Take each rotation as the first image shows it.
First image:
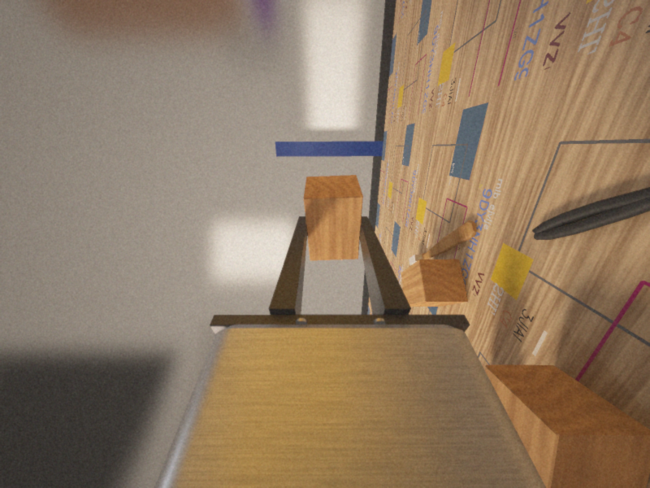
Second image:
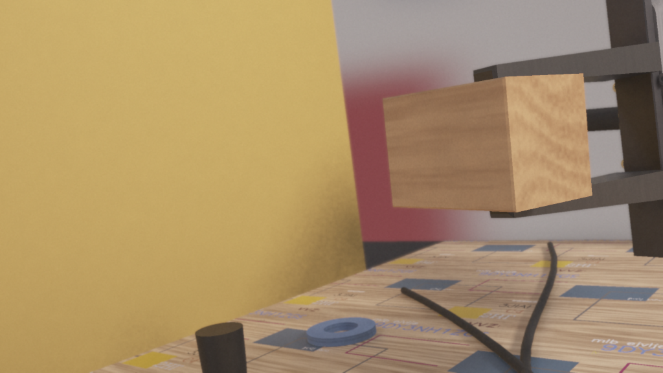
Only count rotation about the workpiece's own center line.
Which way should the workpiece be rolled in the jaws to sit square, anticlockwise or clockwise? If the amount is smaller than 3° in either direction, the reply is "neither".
neither
